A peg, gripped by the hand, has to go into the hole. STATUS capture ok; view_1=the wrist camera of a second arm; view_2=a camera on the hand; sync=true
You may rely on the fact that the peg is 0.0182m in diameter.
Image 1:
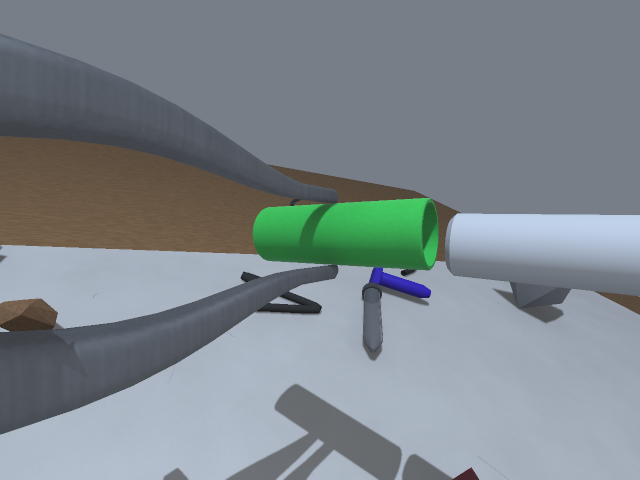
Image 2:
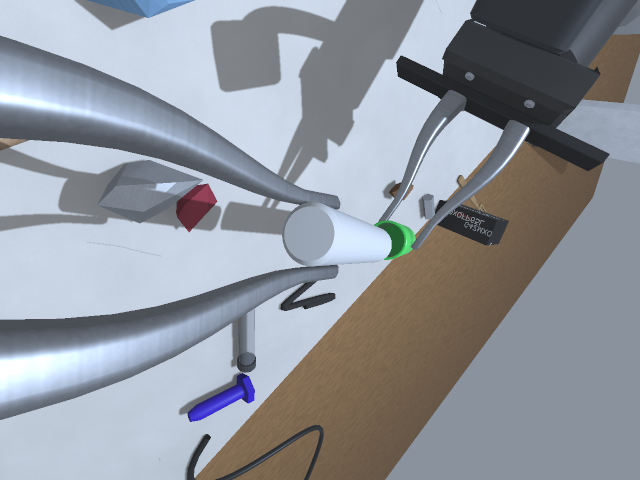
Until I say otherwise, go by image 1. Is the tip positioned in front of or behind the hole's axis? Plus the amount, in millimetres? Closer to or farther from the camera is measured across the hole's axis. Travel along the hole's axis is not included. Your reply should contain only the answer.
5.0 mm behind
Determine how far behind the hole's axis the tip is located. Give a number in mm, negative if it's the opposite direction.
5.0
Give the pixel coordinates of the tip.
[451, 244]
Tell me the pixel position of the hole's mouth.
[430, 234]
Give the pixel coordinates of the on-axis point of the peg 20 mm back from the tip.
[532, 249]
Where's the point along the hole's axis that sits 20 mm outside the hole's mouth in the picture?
[511, 234]
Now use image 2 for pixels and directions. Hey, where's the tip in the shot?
[374, 244]
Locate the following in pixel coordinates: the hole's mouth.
[386, 240]
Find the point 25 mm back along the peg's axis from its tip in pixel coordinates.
[362, 242]
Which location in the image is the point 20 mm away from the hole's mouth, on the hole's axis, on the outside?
[379, 240]
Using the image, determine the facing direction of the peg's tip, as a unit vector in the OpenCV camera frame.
[0.38, 0.07, 0.92]
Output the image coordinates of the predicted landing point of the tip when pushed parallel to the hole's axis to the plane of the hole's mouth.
[376, 244]
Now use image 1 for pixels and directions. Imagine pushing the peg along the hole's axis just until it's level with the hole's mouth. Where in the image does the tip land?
[434, 244]
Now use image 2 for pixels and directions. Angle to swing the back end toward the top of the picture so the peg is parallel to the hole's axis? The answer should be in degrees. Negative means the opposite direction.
-3
